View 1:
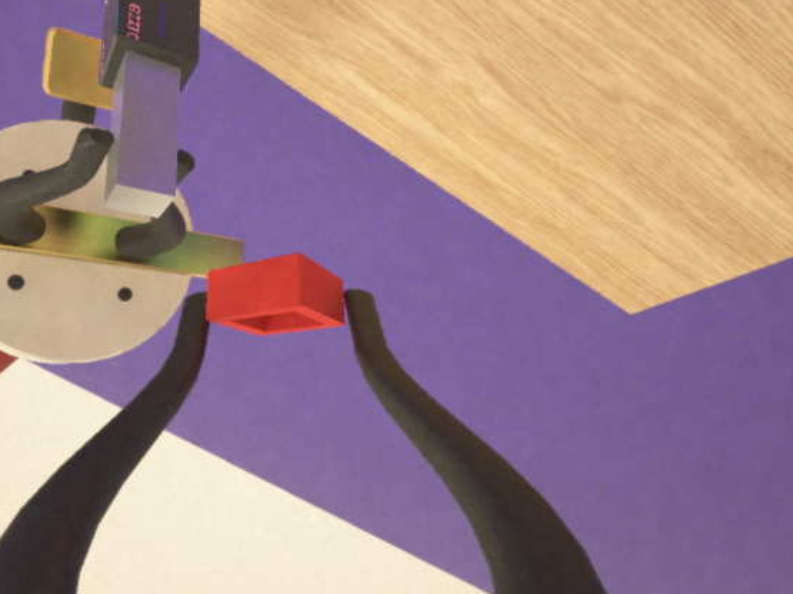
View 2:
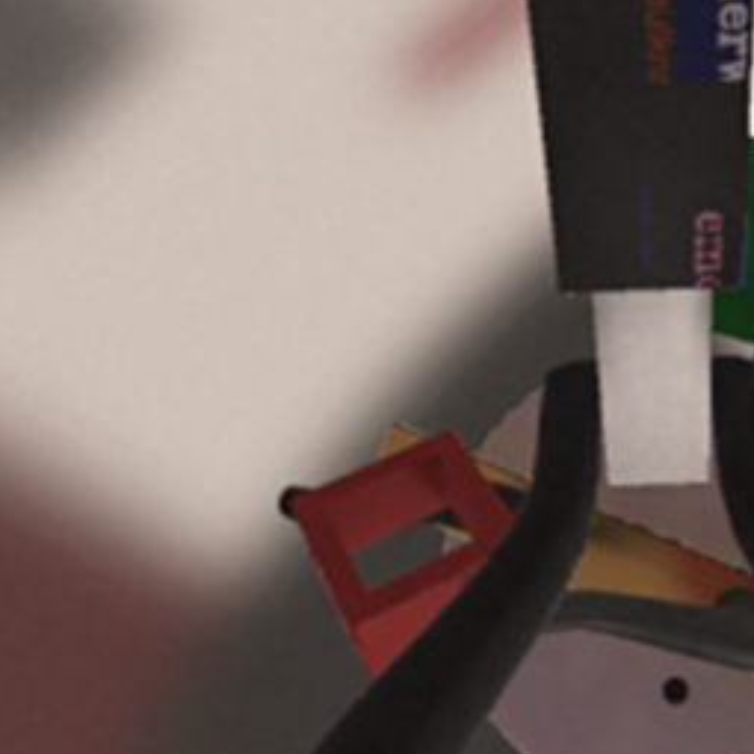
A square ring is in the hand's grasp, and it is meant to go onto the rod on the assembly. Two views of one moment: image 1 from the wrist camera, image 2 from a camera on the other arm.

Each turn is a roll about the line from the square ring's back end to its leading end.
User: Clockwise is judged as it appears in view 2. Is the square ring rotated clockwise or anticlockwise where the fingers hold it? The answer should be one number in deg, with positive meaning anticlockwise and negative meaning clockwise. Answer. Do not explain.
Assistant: -28
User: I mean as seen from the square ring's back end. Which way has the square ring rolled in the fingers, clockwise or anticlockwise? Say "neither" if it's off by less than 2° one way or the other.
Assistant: anticlockwise
